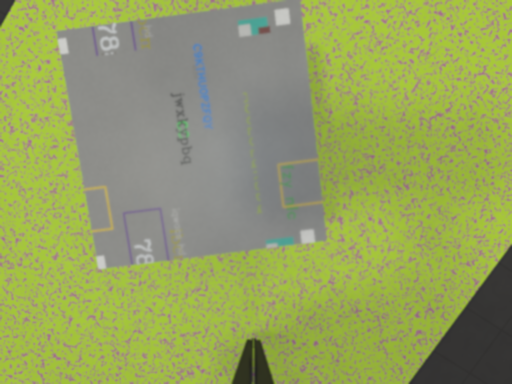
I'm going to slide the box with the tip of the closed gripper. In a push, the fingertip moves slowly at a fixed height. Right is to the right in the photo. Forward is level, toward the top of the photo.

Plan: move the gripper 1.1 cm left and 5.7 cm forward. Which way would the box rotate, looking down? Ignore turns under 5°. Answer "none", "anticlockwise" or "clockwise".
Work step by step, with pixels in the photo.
The push goes from (253, 346) to (225, 207).
In the photo, it goes mostly up.
The center of mass is at (207, 144). Projected to the push's height, it's at (212, 147).
The push's line passes through the center of mass.
Pushing up, through the center of mass, slides it with almost no turn.
Answer: none
